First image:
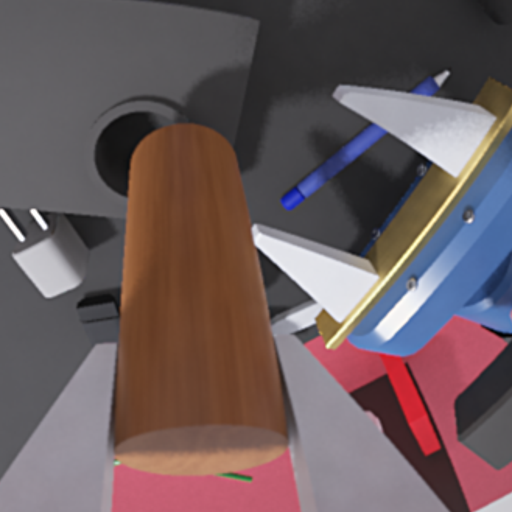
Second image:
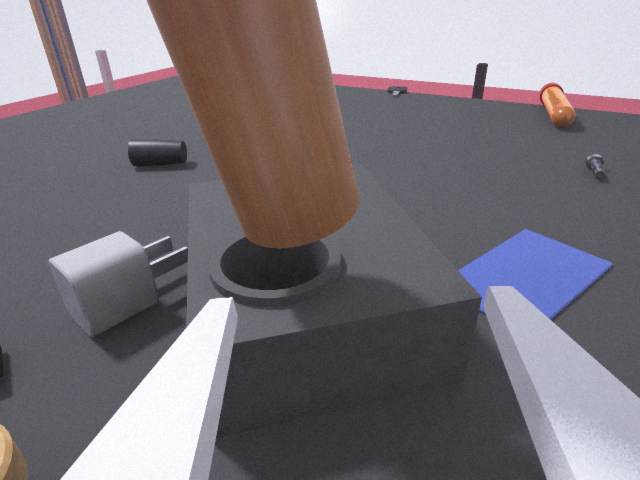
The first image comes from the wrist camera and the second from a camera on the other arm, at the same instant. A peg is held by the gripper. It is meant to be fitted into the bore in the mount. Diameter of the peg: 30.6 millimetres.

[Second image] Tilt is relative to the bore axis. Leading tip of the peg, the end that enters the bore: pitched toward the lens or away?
Away
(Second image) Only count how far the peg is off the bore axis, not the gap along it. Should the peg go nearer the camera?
No
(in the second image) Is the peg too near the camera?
Yes
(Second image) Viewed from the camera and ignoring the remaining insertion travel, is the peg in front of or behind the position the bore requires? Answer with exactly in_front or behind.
in_front
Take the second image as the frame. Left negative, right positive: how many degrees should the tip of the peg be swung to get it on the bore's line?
-12.7°
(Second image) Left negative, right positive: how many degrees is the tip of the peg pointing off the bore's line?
12.7°
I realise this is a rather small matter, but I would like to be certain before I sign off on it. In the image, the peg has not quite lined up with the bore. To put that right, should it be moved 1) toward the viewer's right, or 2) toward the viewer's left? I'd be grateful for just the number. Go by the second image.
2
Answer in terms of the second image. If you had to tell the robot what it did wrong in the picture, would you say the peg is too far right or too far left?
I'd say it's too far right.
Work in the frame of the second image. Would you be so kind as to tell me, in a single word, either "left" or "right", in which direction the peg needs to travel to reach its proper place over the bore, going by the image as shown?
left
